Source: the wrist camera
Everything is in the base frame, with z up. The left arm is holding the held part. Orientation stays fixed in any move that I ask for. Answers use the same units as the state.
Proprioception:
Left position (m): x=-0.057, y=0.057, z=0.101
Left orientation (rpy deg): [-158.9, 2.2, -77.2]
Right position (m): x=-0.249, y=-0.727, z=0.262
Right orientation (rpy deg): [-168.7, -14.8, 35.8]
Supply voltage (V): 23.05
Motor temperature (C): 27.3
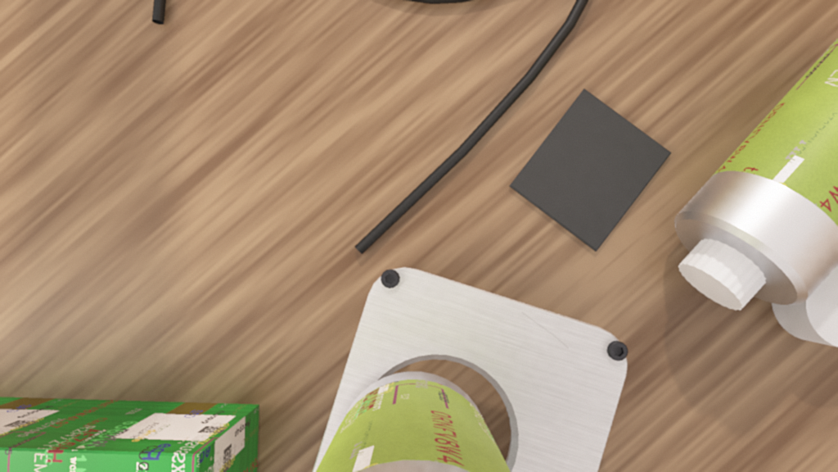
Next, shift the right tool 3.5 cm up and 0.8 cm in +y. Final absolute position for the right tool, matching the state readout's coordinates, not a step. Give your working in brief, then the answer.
Now at x=-0.249, y=-0.727, z=0.262
Move by x=0.000, y=0.008, z=0.035
x: -0.249 + 0.000 = -0.249
y: -0.727 + 0.008 = -0.719
z: 0.262 + 0.035 = 0.297
=> x=-0.249, y=-0.719, z=0.297
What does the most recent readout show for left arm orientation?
[-158.9, 2.2, -77.2]
